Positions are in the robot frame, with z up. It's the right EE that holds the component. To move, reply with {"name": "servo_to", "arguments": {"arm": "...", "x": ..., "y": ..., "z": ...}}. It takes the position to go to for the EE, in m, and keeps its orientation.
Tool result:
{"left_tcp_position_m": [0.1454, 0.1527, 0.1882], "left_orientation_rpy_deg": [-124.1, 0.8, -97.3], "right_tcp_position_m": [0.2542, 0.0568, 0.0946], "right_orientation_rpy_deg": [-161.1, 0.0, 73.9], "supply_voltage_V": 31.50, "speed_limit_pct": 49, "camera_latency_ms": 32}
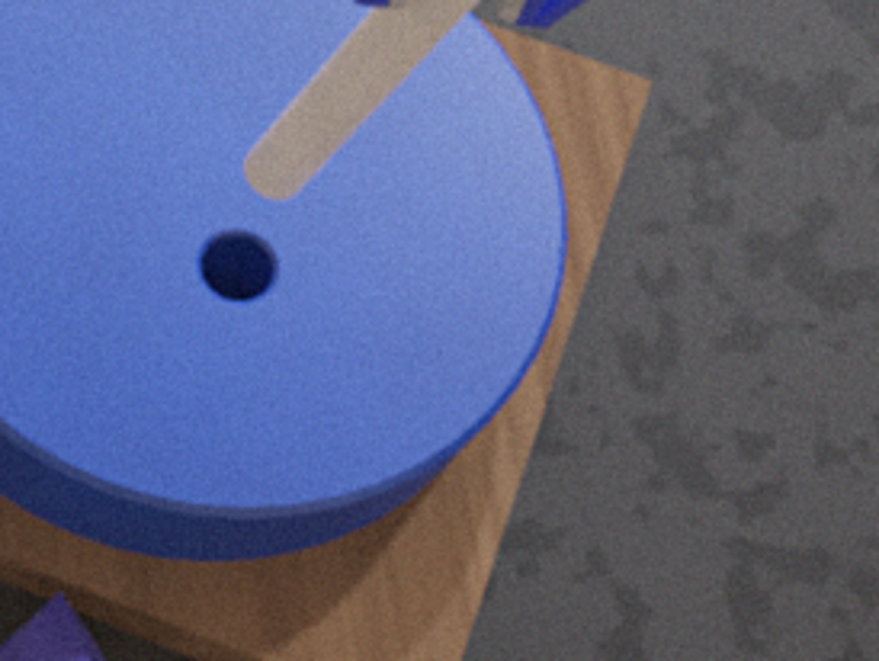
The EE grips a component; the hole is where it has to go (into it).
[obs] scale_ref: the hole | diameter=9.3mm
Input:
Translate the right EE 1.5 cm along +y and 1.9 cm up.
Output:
{"name": "servo_to", "arguments": {"arm": "right", "x": 0.2542, "y": 0.0718, "z": 0.1136}}
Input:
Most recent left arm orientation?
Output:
[-124.1, 0.8, -97.3]
